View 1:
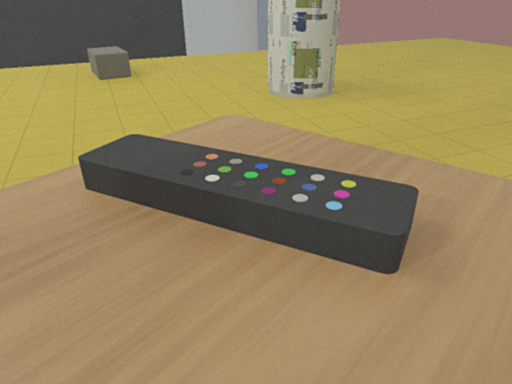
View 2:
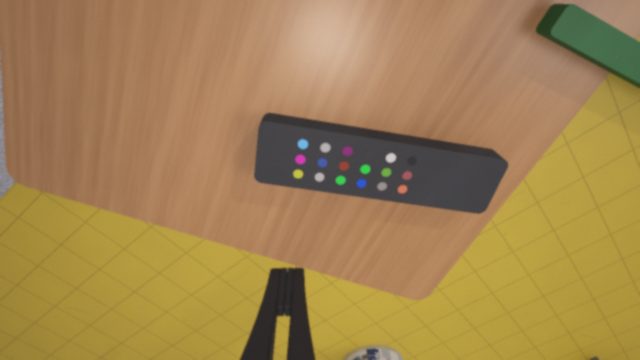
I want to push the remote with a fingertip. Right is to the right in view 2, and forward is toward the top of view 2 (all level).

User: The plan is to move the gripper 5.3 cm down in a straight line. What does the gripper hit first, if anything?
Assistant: Nothing
